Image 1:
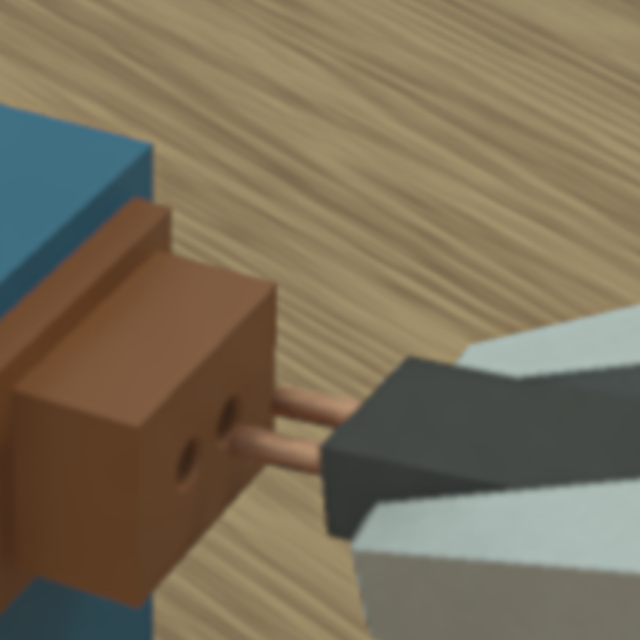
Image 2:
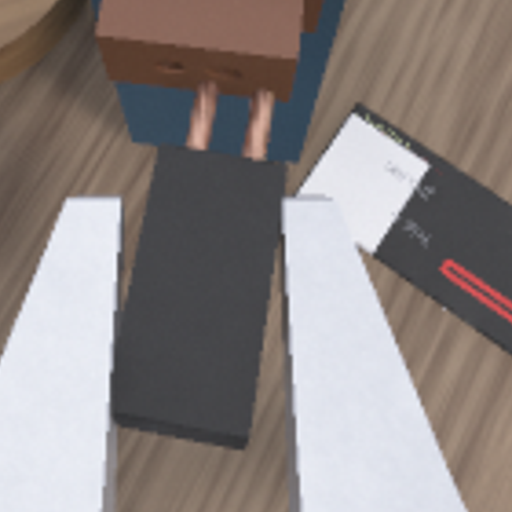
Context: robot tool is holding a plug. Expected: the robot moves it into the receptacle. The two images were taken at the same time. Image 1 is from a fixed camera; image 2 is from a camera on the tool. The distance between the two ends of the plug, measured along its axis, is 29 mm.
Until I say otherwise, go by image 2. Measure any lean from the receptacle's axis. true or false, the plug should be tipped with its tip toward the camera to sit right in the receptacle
true
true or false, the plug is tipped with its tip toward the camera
false
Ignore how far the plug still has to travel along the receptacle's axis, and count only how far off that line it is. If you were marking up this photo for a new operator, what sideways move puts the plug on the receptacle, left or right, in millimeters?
Left, 3.7 mm
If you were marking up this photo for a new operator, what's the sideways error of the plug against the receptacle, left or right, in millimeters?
Right, 3.7 mm
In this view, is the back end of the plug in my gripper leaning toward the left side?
Yes
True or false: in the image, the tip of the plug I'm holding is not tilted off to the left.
True
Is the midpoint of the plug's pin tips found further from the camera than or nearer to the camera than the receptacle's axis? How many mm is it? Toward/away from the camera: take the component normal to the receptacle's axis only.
Further, 0.1 mm
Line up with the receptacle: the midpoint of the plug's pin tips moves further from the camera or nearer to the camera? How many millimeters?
Nearer, 0.1 mm
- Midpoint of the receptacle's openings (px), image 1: (209, 442)
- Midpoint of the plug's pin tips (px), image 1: (257, 420)
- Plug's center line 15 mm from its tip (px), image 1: (484, 469)
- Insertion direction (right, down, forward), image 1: [-0.87, -0.21, 0.44]
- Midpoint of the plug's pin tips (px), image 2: (236, 90)
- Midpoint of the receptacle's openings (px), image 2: (197, 70)
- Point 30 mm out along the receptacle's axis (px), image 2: (147, 427)
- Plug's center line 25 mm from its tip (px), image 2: (185, 378)
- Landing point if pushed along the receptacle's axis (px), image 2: (237, 76)
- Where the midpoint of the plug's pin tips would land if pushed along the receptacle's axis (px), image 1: (238, 415)
